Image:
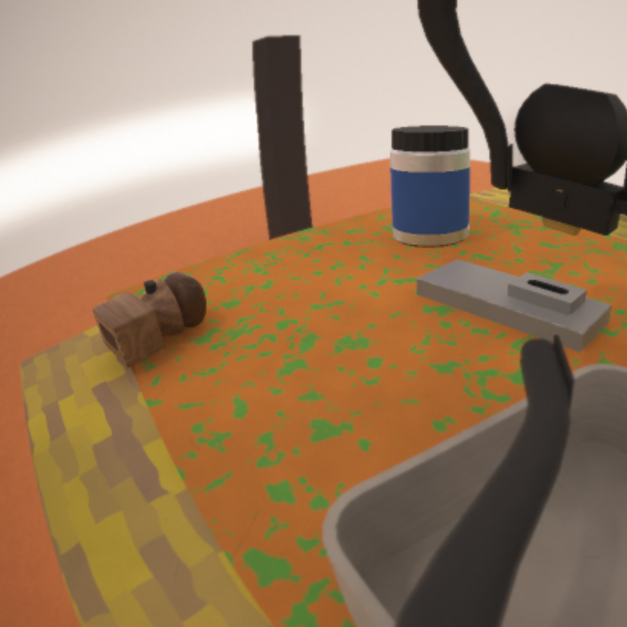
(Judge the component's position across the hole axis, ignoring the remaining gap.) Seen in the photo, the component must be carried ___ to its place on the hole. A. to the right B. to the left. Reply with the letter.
B
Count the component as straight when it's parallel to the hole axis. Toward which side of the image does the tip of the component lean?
Left
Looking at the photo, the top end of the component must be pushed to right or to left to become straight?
left
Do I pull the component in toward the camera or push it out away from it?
Push it out away from the camera, 4 mm.
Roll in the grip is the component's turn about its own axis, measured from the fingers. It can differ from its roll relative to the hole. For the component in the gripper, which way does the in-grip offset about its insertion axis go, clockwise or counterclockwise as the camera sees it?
clockwise
